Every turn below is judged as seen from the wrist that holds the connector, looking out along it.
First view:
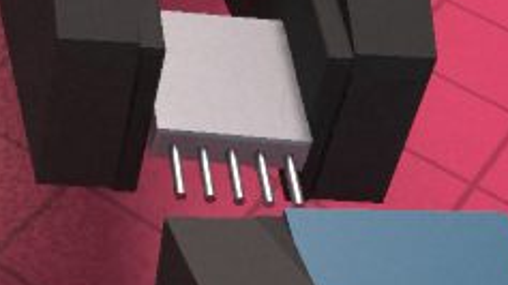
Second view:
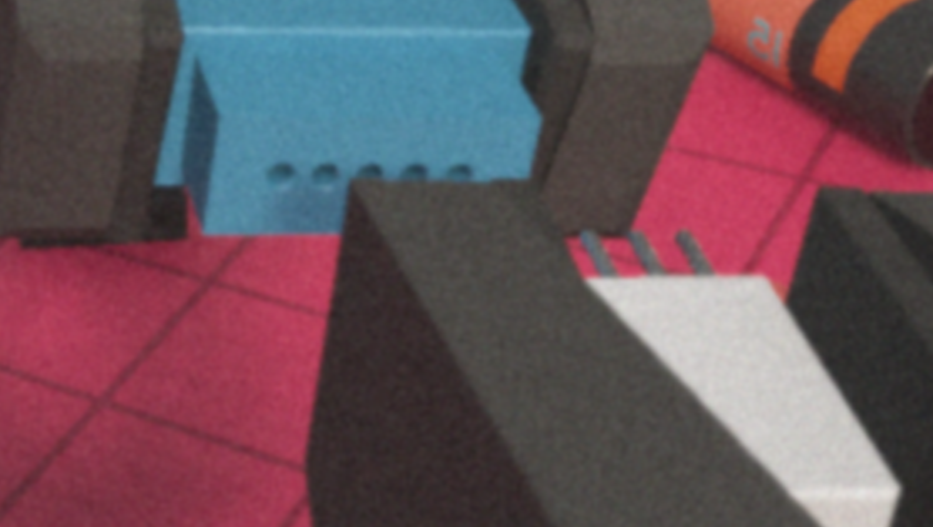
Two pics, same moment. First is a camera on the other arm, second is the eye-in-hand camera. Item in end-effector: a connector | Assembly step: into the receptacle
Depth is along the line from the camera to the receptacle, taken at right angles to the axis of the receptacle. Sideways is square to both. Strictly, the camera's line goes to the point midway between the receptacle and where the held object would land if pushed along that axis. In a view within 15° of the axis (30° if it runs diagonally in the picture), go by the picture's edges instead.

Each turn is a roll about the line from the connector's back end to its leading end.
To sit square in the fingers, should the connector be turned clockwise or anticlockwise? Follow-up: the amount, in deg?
3° clockwise

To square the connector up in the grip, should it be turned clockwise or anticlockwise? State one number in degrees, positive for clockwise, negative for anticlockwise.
3

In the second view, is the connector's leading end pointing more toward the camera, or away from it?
Away
